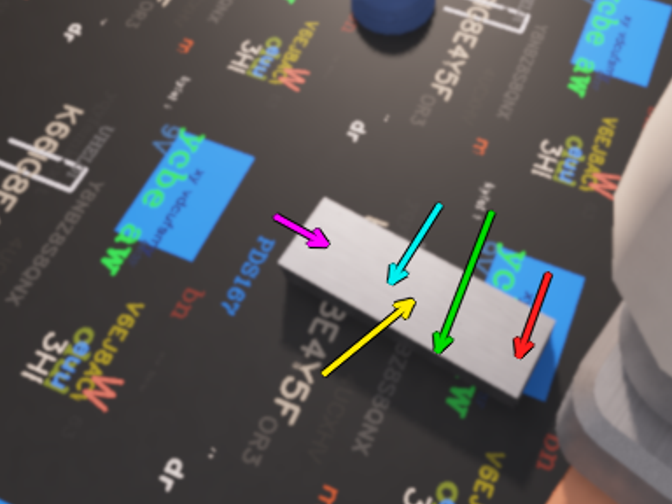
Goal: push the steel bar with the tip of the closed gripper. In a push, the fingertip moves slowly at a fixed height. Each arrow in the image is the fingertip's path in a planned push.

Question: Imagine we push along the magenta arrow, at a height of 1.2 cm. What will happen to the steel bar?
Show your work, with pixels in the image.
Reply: The push goes from [276, 217] to [325, 244].
In the image, it goes mostly right.
The center of mass is at [415, 299].
The push's line passes through the center of mass.
Pushing right, through the center of mass, slides it with almost no turn.
Answer: It slides along with almost no turn.
